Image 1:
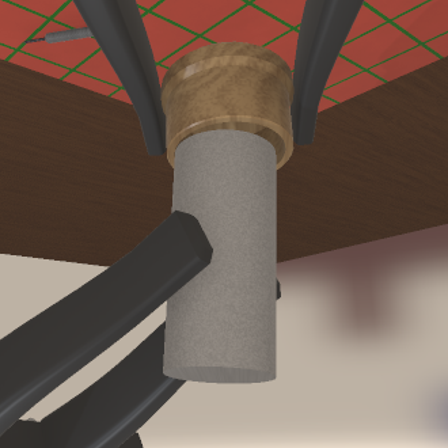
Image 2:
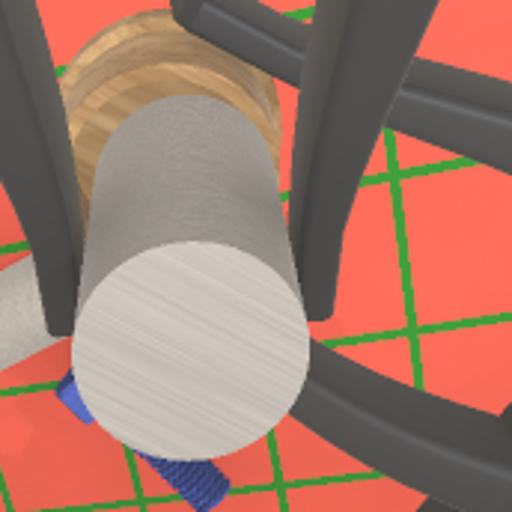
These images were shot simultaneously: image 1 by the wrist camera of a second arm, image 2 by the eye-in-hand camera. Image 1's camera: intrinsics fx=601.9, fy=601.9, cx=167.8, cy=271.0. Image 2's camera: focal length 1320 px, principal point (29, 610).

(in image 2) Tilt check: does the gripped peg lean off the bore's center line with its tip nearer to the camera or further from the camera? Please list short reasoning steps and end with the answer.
Tip at (183, 188)
50 mm back along its center line: (188, 321)
If it were straight, that would be at (190, 350)
The difference has a component of 28.9 px nearer to the camera
At about 7.25 px/mm, that's 28.9 / 7.25 = 4.0 mm
Its back end leans asin(4.0 / 50) = 5° that way, so its tip points further from the camera
Answer: further
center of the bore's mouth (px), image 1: (229, 154)
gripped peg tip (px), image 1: (225, 156)
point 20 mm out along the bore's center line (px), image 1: (232, 218)
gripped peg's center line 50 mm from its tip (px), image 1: (220, 335)
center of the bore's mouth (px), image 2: (165, 182)
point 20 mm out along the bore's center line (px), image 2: (166, 238)
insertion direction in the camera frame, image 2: [0.07, -0.65, 0.76]
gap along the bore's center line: 2.2 mm
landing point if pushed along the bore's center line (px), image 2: (183, 182)
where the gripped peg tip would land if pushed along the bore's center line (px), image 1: (224, 149)

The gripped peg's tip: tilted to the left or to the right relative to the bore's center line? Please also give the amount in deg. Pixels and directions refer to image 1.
right, 4°
